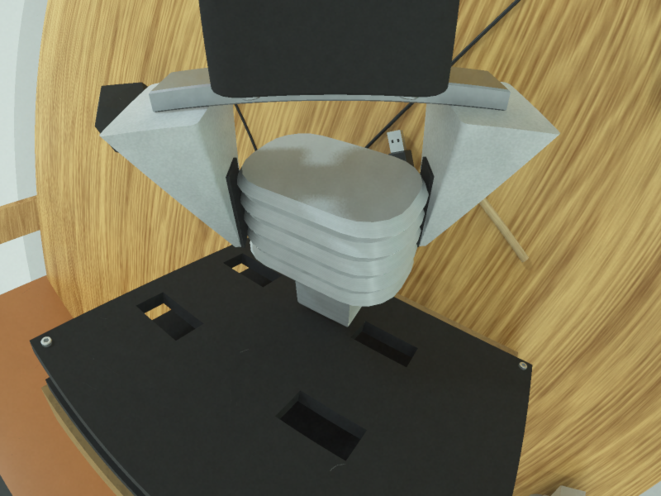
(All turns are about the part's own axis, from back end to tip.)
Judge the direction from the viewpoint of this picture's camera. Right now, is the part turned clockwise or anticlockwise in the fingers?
Clockwise
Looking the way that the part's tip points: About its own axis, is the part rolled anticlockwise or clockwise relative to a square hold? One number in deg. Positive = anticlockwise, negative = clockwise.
-31
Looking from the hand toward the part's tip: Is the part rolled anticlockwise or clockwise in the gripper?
Clockwise
